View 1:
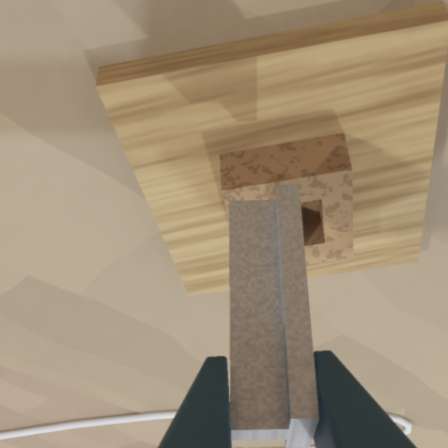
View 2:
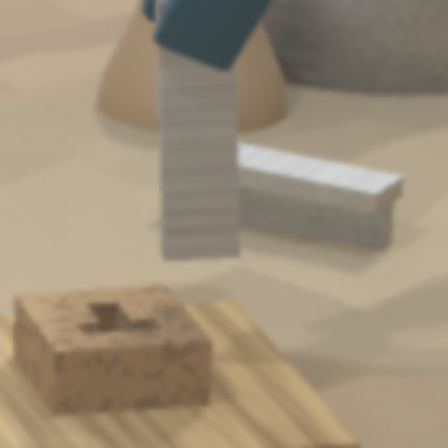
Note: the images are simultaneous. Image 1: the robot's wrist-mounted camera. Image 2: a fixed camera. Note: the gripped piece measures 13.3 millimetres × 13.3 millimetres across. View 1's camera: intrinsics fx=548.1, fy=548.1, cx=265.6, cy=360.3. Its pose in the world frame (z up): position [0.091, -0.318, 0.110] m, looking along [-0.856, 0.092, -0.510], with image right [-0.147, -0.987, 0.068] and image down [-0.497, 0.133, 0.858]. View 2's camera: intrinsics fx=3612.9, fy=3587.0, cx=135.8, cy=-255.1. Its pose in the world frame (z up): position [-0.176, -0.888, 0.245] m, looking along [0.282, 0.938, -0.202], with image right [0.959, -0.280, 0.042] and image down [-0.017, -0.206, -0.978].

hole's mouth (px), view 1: (292,227)
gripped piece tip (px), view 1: (262,208)
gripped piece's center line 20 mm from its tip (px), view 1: (266,292)
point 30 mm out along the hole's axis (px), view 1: (306,334)
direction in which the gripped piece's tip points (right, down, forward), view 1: [-0.04, -0.89, 0.46]
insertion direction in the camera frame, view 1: [-0.07, -0.86, 0.51]
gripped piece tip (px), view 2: (197,247)
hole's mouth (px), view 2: (112,317)
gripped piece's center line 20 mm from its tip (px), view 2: (195,139)
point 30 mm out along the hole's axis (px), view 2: (119,154)
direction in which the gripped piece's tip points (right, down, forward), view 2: [0.02, 0.98, 0.18]
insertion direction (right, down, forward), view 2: [-0.04, 0.98, 0.20]
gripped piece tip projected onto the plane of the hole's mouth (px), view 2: (194,301)
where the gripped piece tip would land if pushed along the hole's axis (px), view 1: (259,174)
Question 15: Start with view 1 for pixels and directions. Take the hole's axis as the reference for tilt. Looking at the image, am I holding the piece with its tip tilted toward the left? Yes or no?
No
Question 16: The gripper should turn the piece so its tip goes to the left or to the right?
So the tip goes to the left.
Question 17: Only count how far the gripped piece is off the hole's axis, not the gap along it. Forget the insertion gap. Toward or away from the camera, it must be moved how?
Away from the camera
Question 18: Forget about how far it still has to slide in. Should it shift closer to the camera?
No
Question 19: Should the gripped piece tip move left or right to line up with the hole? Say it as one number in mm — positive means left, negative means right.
-6
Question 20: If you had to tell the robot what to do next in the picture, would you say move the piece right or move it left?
I'd say move it right.
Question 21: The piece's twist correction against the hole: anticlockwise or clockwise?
The twist correction is anticlockwise.
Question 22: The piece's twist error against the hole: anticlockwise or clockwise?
The twist error is clockwise.
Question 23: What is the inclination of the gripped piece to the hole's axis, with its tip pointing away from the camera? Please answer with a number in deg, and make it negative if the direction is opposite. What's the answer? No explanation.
-3
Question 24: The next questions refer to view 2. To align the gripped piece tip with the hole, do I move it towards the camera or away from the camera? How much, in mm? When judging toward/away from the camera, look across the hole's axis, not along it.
10 mm towards
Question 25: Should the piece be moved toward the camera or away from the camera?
toward the camera
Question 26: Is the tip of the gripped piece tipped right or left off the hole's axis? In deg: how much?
4° right
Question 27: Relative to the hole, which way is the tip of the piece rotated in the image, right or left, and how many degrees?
Right, 4 degrees
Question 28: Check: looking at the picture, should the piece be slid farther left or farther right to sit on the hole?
Farther left
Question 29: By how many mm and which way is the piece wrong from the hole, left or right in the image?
14 mm right
